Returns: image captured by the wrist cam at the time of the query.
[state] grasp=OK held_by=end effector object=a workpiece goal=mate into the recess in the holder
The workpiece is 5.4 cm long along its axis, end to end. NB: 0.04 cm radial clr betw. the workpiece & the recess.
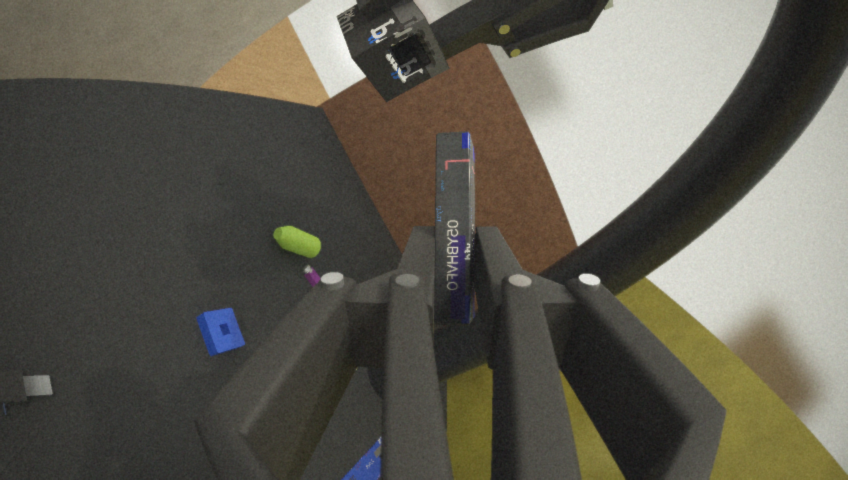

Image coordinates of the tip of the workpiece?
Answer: (456, 140)
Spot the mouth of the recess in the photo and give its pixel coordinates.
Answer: (411, 58)
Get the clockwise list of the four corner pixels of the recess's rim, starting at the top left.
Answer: (388, 51), (417, 35), (433, 65), (406, 79)
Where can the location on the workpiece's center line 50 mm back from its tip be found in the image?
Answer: (455, 307)
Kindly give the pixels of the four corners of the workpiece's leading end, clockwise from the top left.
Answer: (438, 132), (467, 131), (472, 147), (446, 148)
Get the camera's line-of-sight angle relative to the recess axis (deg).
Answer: 40°
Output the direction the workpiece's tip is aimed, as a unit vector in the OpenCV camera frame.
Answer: [0.01, -1.00, 0.09]
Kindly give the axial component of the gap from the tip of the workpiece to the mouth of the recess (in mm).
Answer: 31.6 mm
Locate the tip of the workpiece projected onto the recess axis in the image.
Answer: (446, 122)
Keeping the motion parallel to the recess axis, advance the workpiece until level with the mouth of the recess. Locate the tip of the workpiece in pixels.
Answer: (421, 76)
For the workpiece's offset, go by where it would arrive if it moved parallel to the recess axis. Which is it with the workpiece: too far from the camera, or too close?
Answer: Too far from the camera, 10.3 mm.
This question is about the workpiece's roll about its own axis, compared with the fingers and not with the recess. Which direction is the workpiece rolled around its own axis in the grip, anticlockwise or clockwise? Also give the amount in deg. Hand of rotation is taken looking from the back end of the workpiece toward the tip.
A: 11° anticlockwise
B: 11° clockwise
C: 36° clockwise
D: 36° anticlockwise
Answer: A
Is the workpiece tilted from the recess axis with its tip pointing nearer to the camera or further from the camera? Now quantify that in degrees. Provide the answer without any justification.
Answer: Nearer, 10°
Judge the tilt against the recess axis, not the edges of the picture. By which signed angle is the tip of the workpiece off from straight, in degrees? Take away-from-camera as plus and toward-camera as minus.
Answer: -10°
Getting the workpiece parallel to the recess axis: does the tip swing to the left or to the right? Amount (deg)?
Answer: Left, 25°
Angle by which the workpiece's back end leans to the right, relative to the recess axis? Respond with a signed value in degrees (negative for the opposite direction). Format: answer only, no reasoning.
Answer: -25
